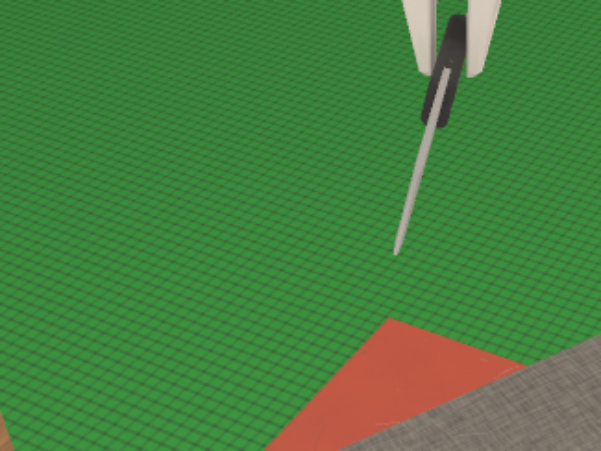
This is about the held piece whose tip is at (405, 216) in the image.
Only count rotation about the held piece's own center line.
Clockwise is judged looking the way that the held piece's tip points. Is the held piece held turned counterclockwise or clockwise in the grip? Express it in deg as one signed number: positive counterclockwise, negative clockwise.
15.2
